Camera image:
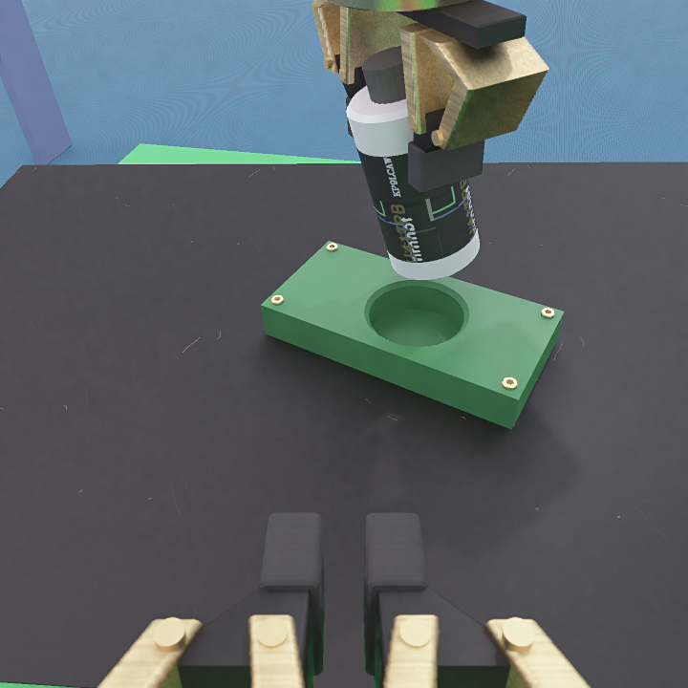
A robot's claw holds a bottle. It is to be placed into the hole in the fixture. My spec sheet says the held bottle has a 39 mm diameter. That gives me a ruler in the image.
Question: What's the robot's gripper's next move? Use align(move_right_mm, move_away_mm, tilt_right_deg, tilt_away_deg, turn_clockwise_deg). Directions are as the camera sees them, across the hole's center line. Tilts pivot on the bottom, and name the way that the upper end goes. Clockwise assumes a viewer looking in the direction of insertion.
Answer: align(-6.7, -20.4, 14, 2, 0)
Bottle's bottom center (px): (435, 255)
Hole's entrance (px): (416, 311)
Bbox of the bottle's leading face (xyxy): [396, 231, 475, 280]
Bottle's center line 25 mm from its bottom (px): (423, 206)
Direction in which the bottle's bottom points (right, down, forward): [0.28, 0.71, 0.65]
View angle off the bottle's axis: 55 degrees
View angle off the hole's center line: 50 degrees
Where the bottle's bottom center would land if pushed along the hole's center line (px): (433, 283)
